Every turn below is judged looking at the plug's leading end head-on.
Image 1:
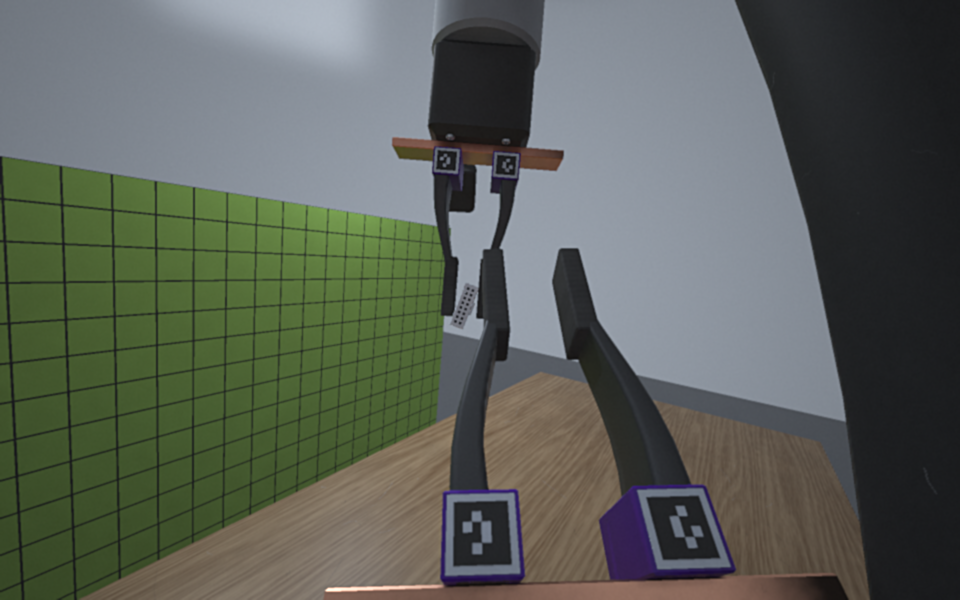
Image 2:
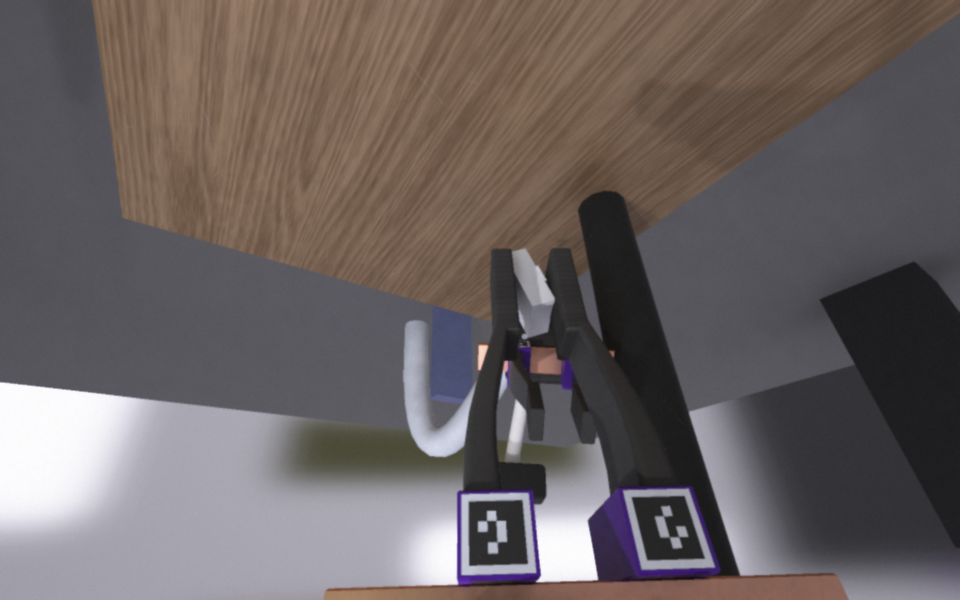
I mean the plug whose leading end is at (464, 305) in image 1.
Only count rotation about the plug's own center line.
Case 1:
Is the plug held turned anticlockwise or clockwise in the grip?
Clockwise
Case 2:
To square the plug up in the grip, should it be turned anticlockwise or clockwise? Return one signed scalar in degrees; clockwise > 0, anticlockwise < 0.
-17
